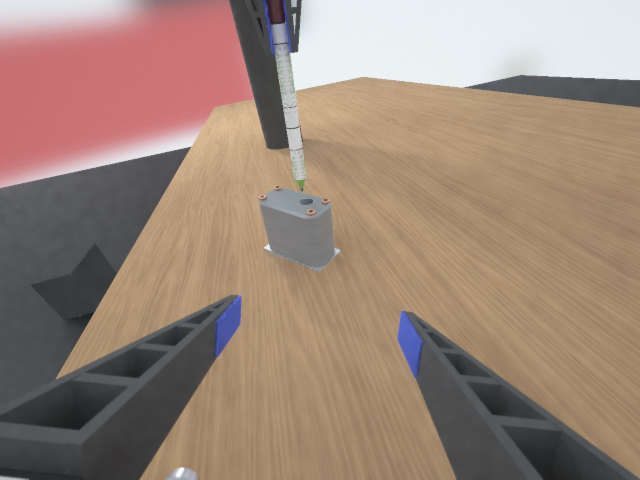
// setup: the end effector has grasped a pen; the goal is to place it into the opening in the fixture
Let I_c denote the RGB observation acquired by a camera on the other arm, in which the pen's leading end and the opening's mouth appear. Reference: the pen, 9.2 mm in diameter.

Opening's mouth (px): [306, 201]
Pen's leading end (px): [302, 191]
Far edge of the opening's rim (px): [305, 198]
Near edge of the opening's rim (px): [306, 204]
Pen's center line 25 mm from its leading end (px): [297, 160]
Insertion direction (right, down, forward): [0.09, 0.80, 0.59]
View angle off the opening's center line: 62 degrees
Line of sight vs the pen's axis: 64 degrees
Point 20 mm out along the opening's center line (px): [303, 176]
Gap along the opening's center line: 4.4 mm
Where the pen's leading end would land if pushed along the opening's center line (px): [302, 196]
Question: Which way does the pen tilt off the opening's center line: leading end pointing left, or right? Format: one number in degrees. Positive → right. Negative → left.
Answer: 0
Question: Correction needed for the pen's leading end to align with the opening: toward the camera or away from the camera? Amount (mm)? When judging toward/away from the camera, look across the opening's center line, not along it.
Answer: Toward, 8.7 mm
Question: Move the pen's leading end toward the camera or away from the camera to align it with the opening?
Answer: Toward
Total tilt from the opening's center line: 0 degrees
